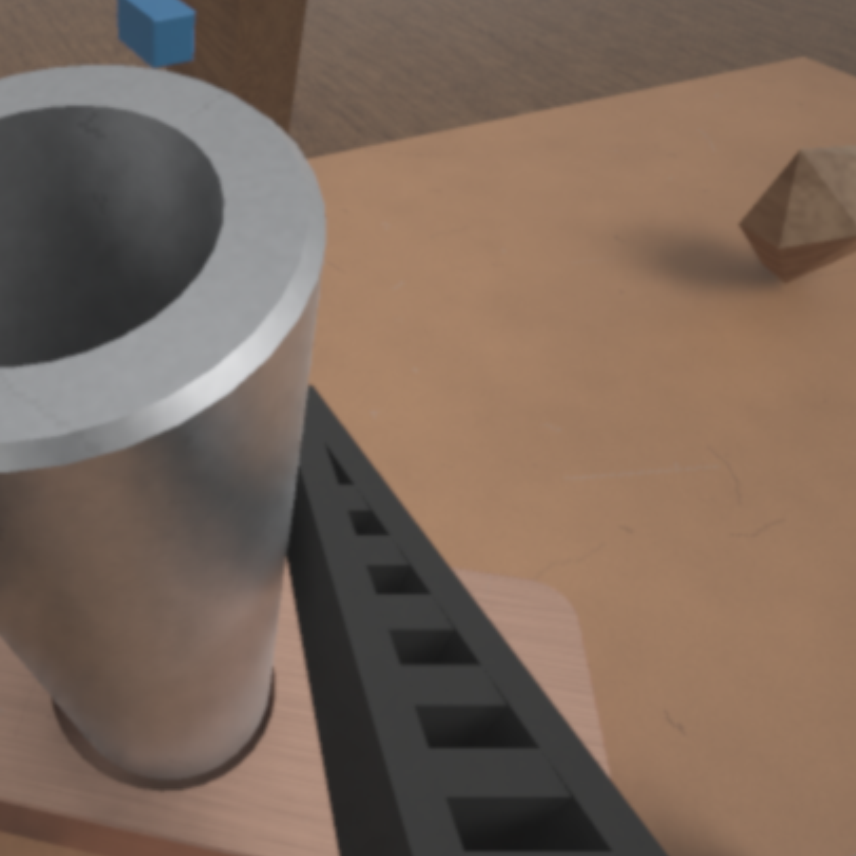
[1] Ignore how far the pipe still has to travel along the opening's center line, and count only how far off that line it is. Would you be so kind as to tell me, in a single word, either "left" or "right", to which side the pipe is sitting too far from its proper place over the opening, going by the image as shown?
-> right
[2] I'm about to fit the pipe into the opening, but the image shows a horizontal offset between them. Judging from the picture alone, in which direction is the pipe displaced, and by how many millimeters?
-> Right, 0.8 mm.
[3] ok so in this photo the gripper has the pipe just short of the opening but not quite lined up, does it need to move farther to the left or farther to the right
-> farther to the left
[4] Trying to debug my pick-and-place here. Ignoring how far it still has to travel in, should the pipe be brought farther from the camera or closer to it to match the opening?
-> Farther
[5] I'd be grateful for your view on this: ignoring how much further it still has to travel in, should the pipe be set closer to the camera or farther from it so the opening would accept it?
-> farther
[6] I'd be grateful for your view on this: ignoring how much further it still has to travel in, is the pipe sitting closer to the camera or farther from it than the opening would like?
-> closer
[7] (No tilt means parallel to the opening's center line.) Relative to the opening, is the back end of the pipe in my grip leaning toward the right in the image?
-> No
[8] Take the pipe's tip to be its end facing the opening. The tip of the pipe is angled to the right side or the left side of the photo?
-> It is angled to the right side.
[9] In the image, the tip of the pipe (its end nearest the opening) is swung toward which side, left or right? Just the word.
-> right
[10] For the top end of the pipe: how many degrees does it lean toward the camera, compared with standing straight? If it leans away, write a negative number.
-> +9.4°
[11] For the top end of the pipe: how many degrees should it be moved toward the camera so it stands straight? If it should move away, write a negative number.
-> -9.4°
